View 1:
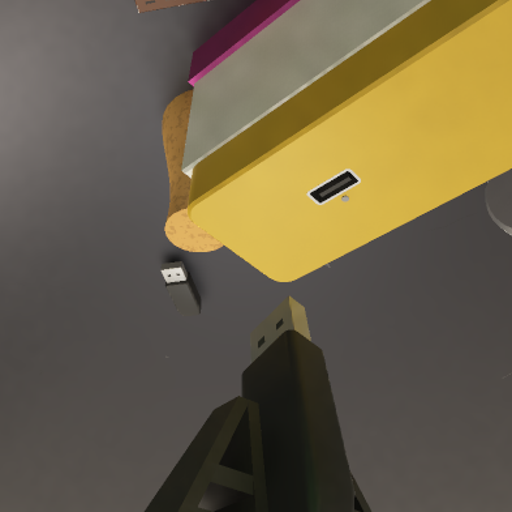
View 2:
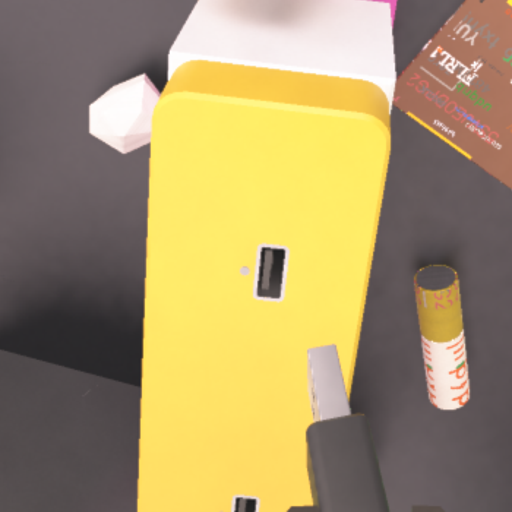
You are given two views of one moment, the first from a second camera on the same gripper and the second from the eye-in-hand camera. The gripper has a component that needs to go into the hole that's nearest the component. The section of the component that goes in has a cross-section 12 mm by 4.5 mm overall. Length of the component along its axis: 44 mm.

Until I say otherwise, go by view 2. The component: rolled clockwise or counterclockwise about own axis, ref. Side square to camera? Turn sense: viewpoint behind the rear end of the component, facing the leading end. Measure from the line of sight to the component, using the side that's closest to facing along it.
Clockwise

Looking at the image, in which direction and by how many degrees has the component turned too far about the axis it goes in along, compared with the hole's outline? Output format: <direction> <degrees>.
counterclockwise 7.7

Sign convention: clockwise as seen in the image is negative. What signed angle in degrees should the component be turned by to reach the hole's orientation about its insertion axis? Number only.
-7.7

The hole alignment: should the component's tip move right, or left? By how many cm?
1.08 cm left

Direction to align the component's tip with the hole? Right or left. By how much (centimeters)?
1.08 cm left

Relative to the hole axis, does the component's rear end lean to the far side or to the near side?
Far side

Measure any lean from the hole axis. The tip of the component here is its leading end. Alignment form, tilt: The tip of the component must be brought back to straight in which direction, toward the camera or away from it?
The tip must be brought back 15.1° away from the camera.

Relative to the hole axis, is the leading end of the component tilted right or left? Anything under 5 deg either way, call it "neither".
Left

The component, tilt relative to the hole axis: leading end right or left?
Left

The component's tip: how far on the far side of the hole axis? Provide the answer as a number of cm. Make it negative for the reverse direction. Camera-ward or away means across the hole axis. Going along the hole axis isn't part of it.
-1.25

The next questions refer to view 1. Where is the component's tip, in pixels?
(276, 320)

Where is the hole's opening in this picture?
(333, 187)

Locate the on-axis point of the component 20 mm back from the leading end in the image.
(285, 397)

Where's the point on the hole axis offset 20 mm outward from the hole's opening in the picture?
(345, 248)

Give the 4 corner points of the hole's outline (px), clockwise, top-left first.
(308, 193), (347, 170), (358, 181), (320, 203)

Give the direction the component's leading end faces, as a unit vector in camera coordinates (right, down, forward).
[-0.02, -0.29, 0.96]

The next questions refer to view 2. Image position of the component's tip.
(321, 366)

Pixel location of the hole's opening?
(270, 273)

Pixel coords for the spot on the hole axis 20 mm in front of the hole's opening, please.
(259, 341)

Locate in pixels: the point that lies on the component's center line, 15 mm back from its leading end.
(340, 460)

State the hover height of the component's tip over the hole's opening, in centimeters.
3.83

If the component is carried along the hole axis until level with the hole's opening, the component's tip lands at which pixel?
(330, 227)

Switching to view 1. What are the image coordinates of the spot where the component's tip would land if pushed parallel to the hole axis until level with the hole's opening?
(270, 187)
